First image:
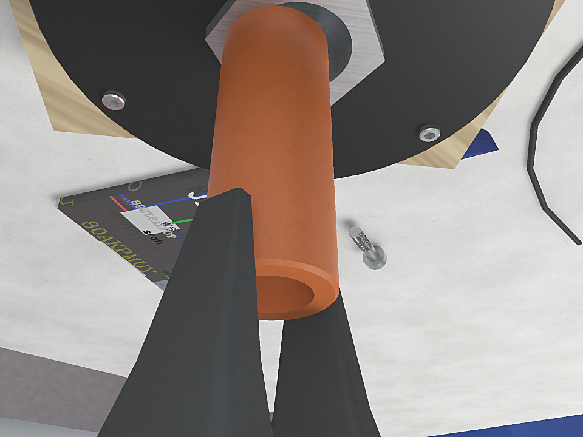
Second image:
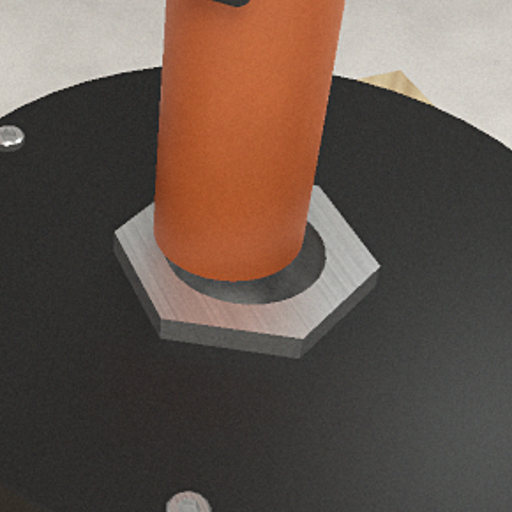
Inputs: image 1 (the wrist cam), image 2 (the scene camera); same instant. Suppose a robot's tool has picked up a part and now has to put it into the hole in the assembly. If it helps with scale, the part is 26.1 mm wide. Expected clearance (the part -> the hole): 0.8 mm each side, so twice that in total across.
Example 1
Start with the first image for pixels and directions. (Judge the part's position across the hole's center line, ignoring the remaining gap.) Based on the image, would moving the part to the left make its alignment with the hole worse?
Yes

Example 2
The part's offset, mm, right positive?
-5.3 mm
